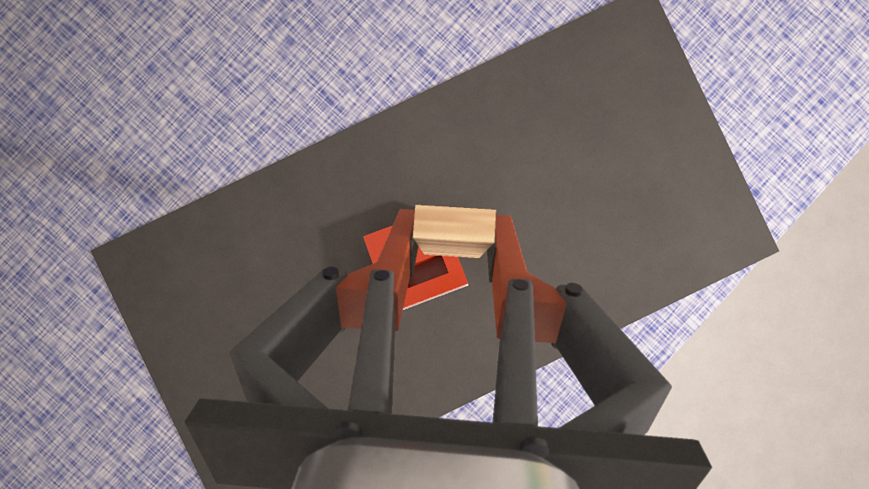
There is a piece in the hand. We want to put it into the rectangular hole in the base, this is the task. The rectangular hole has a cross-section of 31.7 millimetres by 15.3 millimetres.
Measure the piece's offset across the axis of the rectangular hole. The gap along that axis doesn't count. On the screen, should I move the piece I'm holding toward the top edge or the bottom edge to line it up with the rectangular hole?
bottom

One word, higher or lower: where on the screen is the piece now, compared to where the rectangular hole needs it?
higher

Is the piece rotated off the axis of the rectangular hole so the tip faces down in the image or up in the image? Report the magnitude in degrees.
1 degree up

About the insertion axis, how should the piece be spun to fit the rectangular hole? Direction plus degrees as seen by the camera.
CCW 24°

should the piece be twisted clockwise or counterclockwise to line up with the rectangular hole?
counterclockwise

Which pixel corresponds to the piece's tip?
(452, 245)

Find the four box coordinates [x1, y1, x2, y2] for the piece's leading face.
[424, 232, 480, 258]

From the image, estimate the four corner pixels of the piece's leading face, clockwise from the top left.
(425, 232), (480, 235), (479, 258), (424, 254)

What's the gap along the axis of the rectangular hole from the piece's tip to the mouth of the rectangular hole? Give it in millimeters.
Hard to tell when looking along the axis: roughly 68 to 98 mm. A look from the side would help.

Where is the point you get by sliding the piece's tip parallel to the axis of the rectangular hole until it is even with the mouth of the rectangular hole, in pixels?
(451, 261)

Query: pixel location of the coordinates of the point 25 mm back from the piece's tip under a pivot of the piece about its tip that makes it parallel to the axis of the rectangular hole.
(452, 237)

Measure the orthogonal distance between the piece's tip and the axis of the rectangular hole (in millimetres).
21
